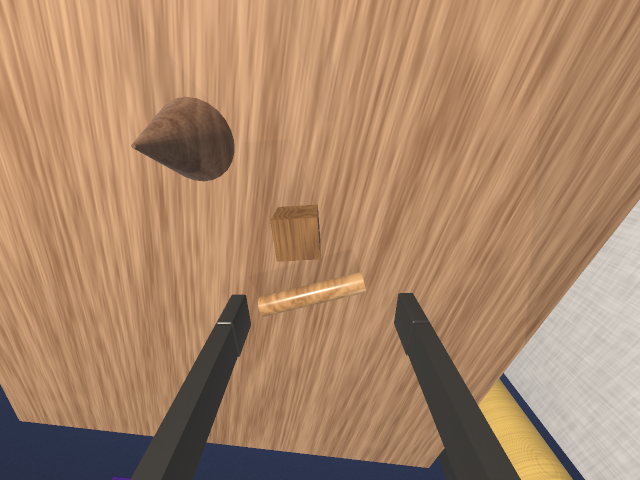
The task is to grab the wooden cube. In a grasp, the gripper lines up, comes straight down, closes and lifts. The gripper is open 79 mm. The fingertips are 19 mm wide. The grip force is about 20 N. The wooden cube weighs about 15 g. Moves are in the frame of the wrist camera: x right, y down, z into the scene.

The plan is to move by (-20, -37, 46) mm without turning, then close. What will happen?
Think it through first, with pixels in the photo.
Open fingertips: (240, 240) and (348, 239)
Their height above the table: 11 mm
Way in: clear.
The fingers overlap it by 19 mm from their tips.
Width at the pads: 29 mm
Once gripped, the pads press on it head-on.
Weight: about 15 g
Center of mass: (298, 231), 9 mm horizontally from the middle of where it's gripped
The pads can hold that.
Answer: It's held firmly, and lifts cleanly.

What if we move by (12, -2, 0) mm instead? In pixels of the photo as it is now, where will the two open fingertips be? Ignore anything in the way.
(272, 306) and (418, 305)

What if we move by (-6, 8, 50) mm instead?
(260, 300) and (365, 299)

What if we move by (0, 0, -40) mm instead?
(216, 342) and (430, 340)

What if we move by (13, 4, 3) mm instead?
(273, 315) and (416, 314)

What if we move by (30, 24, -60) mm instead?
(292, 458) and (572, 457)

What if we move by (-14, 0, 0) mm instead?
(223, 310) and (369, 308)

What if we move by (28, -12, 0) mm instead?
(300, 288) and (446, 286)
